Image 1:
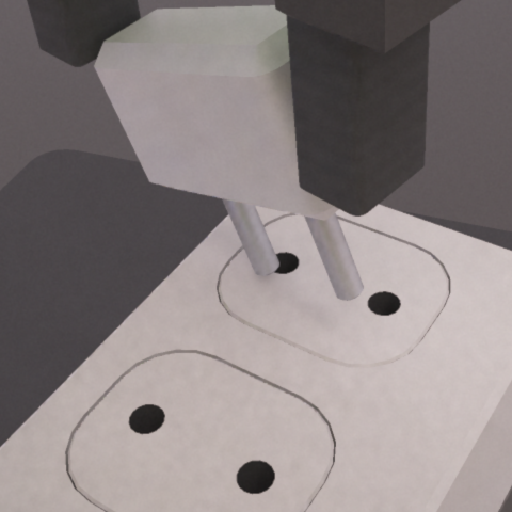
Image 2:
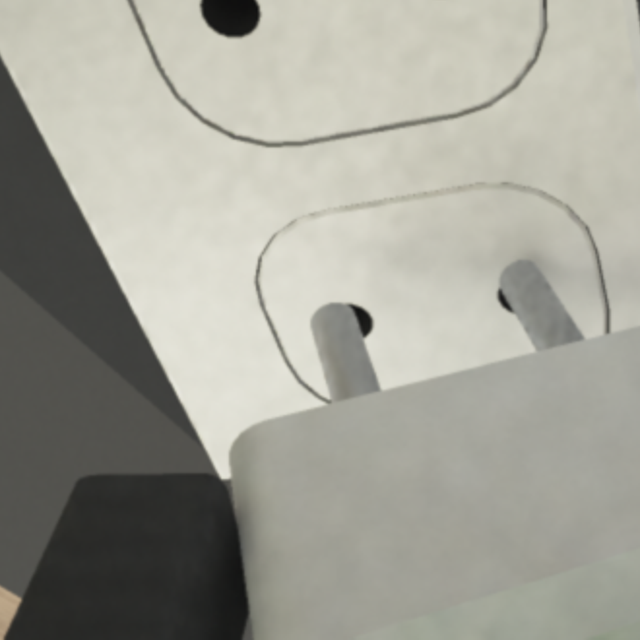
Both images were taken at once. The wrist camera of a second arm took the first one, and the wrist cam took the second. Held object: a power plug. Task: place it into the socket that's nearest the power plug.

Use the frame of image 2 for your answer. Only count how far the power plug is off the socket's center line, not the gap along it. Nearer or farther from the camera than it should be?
nearer

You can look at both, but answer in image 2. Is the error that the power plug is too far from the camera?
No

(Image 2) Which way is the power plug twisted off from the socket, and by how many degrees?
Clockwise, 10°

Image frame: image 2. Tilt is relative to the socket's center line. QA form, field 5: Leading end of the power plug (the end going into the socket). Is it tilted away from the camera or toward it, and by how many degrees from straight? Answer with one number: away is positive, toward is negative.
6°

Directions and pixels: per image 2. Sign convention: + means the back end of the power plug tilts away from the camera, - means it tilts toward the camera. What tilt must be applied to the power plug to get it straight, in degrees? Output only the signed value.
+6

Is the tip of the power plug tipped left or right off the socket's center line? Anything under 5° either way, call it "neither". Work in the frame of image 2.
Left

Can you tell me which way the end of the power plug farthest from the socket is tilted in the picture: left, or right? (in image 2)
Right

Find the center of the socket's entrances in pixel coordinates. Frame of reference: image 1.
[332, 282]

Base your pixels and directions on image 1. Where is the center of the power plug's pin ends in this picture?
[307, 281]

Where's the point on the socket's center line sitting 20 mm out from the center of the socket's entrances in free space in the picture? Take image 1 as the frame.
[327, 188]

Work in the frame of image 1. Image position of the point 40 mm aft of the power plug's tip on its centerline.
[212, 51]

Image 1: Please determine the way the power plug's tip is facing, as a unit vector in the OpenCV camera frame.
[0.34, 0.82, 0.45]

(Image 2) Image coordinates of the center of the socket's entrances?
[434, 309]

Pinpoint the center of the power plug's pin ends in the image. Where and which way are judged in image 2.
[427, 296]

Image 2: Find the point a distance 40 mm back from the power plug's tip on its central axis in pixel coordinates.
[583, 632]

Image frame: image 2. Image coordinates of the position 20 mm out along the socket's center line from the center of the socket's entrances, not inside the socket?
[419, 453]

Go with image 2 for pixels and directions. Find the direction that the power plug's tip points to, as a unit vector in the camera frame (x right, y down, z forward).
[-0.32, -0.46, 0.83]

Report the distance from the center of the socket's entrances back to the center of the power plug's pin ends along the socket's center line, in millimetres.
5.0 mm

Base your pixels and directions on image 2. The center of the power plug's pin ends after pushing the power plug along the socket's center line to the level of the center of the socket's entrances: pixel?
[430, 265]

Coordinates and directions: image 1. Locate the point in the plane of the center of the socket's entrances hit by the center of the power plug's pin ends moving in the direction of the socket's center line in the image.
[309, 302]

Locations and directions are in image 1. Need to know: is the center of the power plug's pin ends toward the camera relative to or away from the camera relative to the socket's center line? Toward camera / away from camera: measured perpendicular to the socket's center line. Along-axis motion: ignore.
Toward
